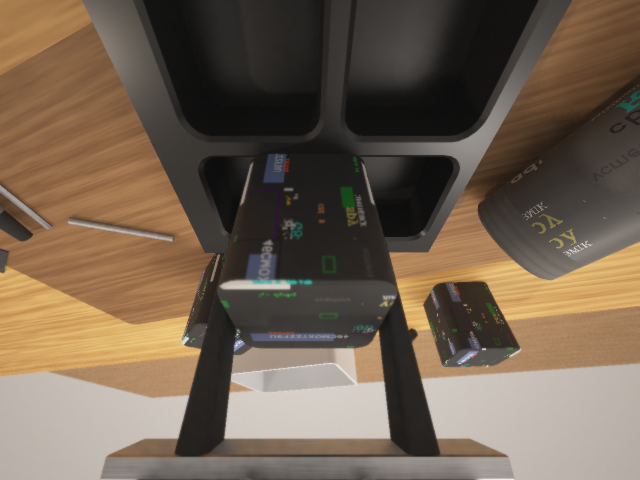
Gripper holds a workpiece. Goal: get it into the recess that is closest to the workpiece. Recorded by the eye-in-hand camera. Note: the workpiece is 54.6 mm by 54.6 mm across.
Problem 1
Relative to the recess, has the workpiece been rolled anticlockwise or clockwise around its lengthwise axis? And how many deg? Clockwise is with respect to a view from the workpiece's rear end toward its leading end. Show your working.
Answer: Across its leading end, its midline runs from (257, 199) to (357, 199)
Matched to the recess, that would run from (257, 199) to (357, 199)
So it's rolled about 0°
Answer: 0 deg
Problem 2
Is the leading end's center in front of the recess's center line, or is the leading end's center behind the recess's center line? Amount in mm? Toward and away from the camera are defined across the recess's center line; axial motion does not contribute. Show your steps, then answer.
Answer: Leading end at (307, 199), recess at (265, 205)
Gap along the axis ≈ 0.2 mm
Pushed straight in, it lands at (307, 199)
Its miss has a component of 9.7 px toward the viewer
Scale that way ≈ 1.43 px/mm
Offset = 9.7 / 1.43 = 6.8 mm
Answer: In front, 6.8 mm
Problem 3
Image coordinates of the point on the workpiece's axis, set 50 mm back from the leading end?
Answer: (307, 280)
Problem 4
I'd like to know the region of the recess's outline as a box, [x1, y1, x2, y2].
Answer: [197, 159, 318, 239]
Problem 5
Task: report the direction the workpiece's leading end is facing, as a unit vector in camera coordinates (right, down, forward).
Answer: [0.00, -0.76, 0.65]
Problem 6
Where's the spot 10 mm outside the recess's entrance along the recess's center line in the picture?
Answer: (263, 218)
